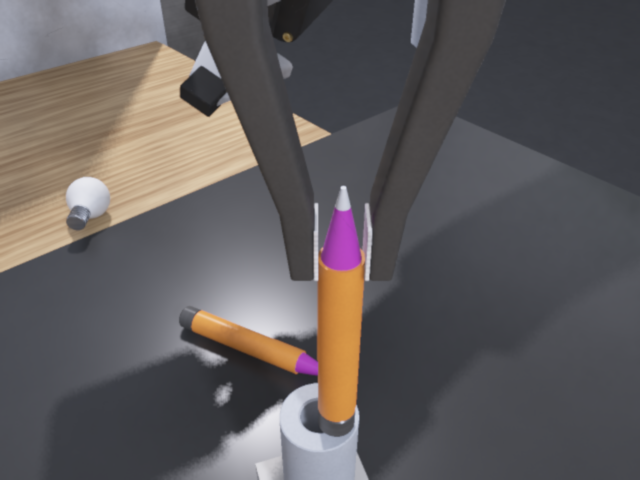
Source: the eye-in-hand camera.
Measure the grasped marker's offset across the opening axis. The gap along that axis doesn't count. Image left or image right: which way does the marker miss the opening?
Image right

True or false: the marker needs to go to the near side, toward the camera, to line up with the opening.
False

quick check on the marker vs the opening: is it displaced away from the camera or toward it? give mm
toward the camera, 3.4 mm

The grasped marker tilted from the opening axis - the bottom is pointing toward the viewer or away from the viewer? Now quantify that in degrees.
0°

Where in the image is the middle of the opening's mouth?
[319, 415]

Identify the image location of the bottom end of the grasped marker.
[336, 422]

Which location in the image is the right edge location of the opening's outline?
[338, 415]

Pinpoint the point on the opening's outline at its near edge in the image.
[318, 432]

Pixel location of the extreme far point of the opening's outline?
[319, 399]

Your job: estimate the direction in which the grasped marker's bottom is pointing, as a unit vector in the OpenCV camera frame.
[0.00, 0.78, 0.62]

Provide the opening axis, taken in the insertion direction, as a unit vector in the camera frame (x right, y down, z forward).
[0.00, 0.78, 0.62]

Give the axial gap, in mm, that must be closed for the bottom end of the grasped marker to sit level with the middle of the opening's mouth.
1.2 mm

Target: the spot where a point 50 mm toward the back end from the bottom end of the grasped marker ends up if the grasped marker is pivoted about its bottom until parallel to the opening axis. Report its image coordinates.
[339, 312]

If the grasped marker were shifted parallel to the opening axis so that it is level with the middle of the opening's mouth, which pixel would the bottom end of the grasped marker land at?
[336, 424]
